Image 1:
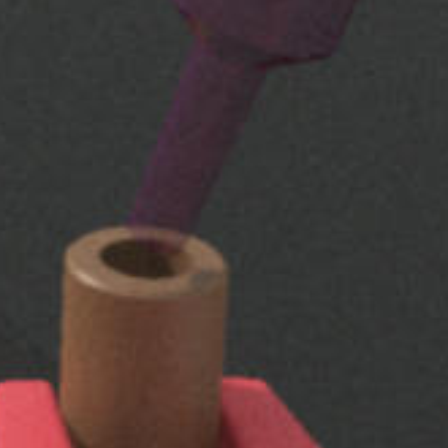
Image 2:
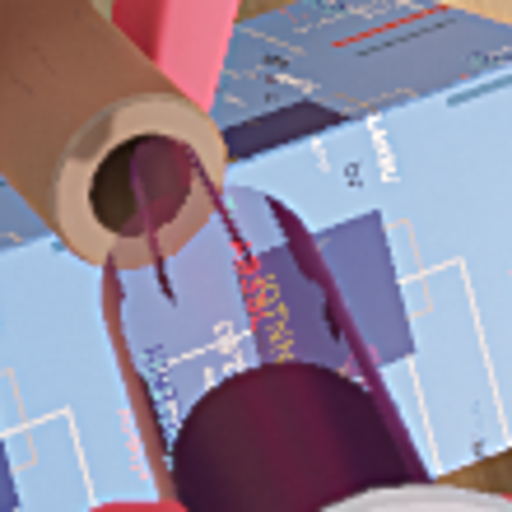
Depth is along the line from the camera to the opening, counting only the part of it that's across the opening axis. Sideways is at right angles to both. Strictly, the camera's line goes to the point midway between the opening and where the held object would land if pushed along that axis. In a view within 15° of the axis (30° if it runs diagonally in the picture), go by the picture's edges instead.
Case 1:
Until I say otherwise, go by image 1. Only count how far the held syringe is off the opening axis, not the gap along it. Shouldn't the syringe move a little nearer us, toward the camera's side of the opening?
No
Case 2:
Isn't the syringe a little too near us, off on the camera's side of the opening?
Yes
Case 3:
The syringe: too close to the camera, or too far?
Too close
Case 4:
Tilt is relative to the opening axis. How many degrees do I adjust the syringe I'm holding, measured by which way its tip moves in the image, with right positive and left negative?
18°
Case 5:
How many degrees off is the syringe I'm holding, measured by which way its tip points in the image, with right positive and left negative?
-18°
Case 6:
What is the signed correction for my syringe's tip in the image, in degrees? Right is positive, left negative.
18°
